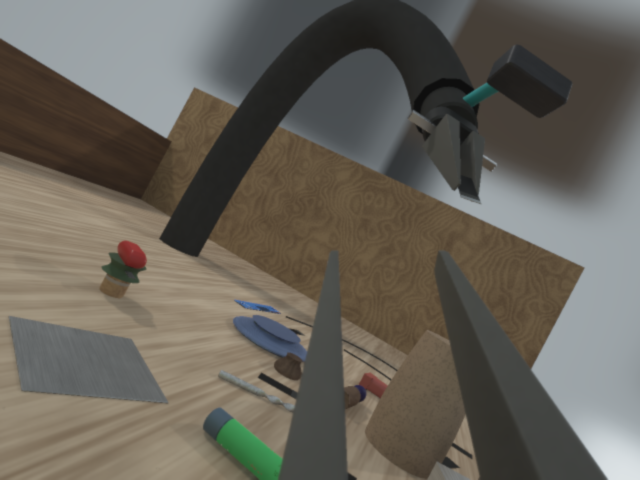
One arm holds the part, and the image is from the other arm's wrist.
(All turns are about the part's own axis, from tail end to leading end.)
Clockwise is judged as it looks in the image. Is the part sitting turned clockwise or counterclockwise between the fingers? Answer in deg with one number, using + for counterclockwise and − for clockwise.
+12
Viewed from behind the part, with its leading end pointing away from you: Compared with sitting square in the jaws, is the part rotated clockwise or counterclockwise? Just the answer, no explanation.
clockwise
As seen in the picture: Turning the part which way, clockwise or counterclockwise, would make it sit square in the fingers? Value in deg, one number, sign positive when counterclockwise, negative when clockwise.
-12
